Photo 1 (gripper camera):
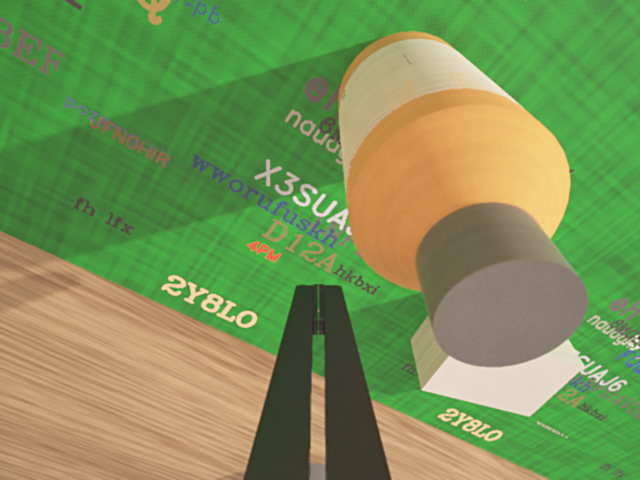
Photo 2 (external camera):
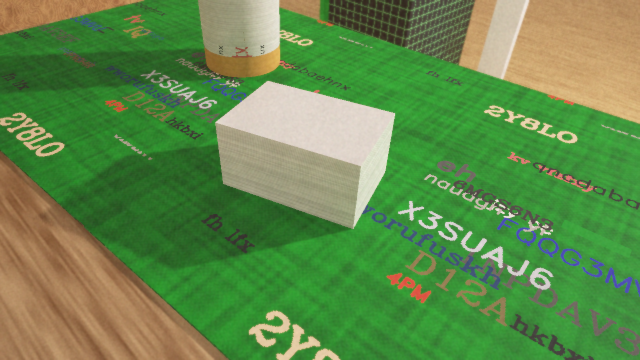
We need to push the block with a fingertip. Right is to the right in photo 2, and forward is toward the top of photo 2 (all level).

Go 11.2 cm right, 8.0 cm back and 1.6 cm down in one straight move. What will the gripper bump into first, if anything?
Nothing
